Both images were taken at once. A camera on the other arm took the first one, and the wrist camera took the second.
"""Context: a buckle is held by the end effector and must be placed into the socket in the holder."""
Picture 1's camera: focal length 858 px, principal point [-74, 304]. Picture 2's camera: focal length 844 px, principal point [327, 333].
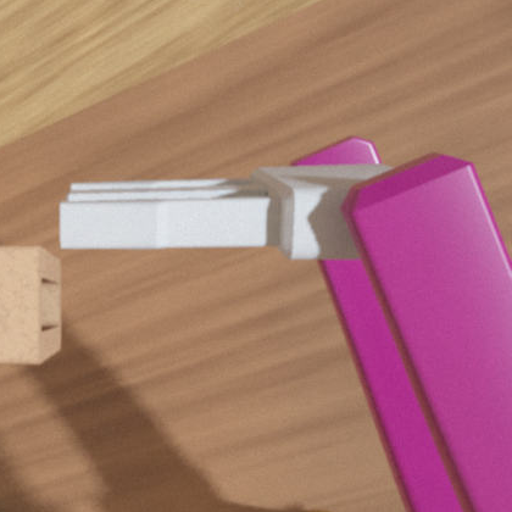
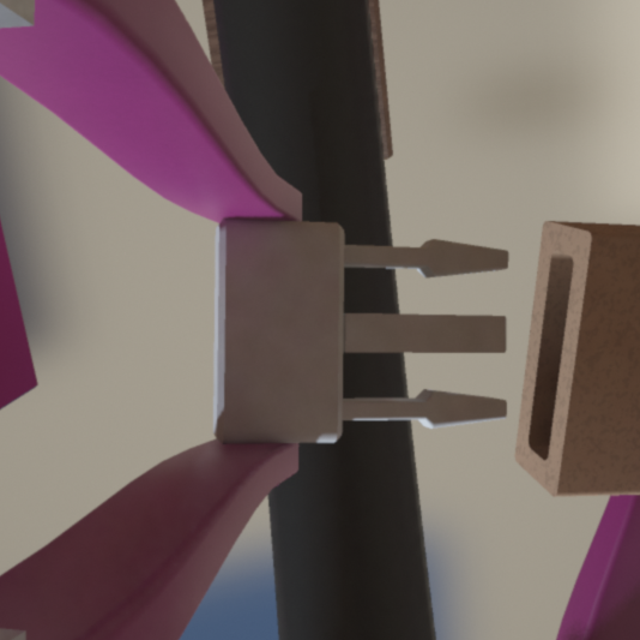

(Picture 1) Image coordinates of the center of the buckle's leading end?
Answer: [67, 212]
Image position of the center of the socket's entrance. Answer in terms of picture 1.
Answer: [51, 304]
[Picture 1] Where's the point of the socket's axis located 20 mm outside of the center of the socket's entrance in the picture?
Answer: [182, 304]
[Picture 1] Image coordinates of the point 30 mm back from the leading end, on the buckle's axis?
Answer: [269, 208]
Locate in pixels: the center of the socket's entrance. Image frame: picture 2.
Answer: [549, 356]
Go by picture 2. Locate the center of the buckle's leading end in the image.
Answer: [499, 334]
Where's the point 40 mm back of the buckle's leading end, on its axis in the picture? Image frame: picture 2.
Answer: [275, 331]
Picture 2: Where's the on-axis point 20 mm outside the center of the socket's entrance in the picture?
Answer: [431, 355]
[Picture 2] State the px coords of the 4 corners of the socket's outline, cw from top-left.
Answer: [551, 249], [574, 257], [547, 463], [527, 446]
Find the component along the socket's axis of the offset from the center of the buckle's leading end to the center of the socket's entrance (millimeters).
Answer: 2.5 mm
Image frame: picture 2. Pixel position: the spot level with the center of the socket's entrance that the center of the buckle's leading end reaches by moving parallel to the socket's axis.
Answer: [513, 334]
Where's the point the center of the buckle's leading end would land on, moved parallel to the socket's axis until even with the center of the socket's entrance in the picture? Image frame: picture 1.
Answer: [51, 213]
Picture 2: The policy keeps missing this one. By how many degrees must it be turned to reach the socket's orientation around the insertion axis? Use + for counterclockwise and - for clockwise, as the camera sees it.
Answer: -14°
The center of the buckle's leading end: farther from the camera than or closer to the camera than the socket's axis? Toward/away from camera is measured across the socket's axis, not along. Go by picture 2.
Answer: farther
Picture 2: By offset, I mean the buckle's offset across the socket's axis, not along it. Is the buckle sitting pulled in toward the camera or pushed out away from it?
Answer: Pushed out away from the camera, 14.0 mm.
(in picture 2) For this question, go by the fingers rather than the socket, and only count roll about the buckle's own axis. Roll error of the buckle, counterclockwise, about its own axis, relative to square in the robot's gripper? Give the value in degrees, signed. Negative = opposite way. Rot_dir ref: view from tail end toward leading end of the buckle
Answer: 0
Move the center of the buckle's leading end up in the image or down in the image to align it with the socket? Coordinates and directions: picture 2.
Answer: down
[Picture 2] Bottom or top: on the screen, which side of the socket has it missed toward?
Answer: top
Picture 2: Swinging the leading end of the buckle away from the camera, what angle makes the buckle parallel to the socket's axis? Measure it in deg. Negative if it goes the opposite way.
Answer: 0
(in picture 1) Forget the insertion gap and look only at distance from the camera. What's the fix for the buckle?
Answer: Move it toward the camera.
